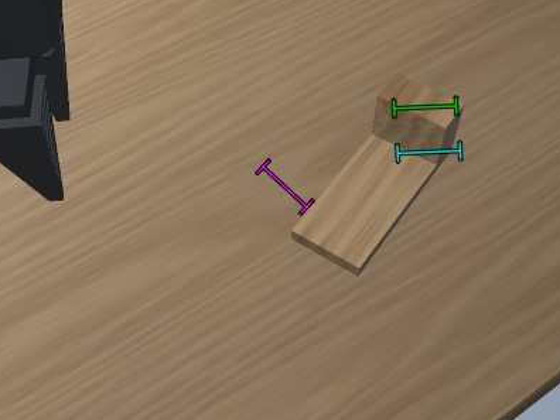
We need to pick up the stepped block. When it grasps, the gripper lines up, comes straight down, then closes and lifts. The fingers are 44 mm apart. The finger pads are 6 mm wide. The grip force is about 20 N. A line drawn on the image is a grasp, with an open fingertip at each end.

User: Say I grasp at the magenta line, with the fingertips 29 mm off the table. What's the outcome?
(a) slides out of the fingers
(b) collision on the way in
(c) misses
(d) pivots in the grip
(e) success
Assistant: c
